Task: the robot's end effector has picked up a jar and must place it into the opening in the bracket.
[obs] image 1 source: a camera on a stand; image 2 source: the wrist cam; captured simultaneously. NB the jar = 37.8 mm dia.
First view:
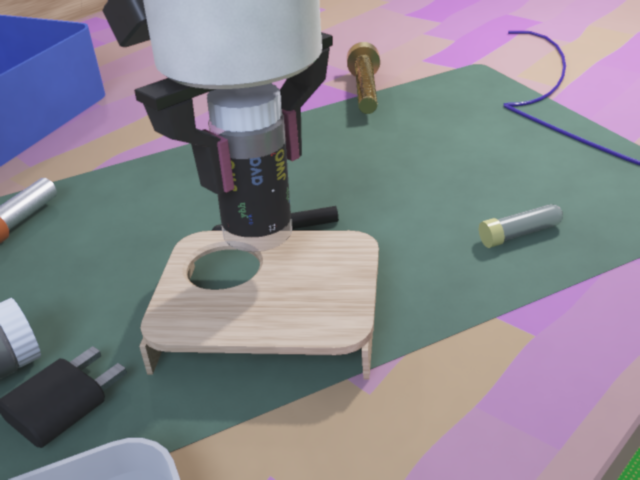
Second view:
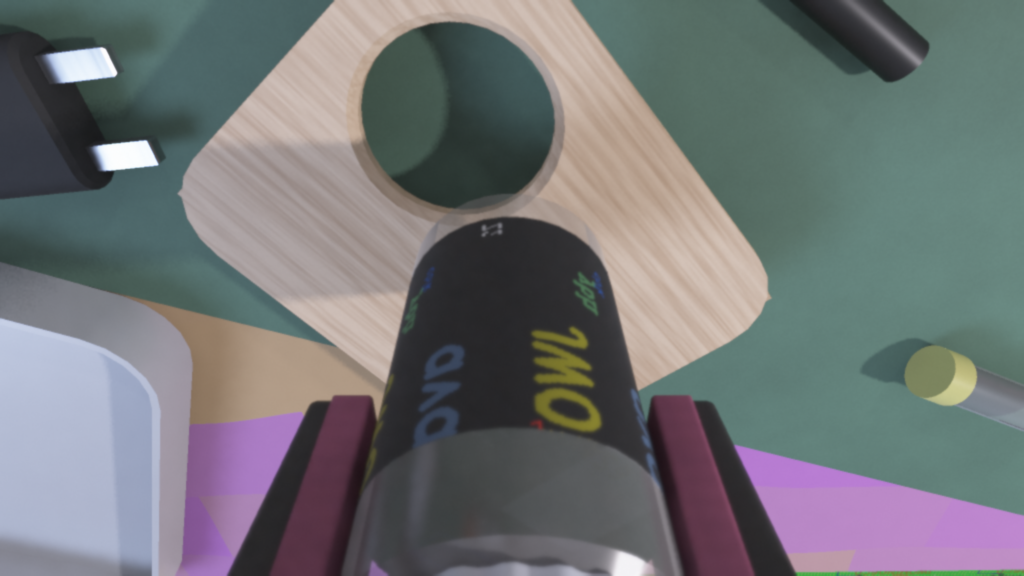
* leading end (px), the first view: [257, 234]
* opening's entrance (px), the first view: [222, 264]
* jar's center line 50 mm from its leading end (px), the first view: [249, 153]
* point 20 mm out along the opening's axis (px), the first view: [217, 235]
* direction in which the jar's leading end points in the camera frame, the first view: [0.04, 0.83, 0.55]
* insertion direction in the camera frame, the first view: [0.07, 0.82, 0.57]
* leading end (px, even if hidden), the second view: [510, 274]
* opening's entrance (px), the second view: [455, 130]
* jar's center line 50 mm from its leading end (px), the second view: [511, 487]
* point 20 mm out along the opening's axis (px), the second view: [443, 169]
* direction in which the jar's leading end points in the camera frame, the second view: [-0.01, -0.58, 0.82]
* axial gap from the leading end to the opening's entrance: 23.5 mm
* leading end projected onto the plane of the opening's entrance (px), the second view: [514, 218]
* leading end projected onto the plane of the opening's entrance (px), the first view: [262, 269]

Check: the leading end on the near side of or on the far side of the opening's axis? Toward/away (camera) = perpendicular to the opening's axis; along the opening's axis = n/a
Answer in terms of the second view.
far side

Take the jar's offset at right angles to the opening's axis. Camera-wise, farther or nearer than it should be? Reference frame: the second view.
Farther

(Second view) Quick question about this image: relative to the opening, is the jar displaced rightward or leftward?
It's displaced rightward.

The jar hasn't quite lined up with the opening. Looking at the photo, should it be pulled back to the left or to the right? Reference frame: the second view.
It should be pulled back to the left.
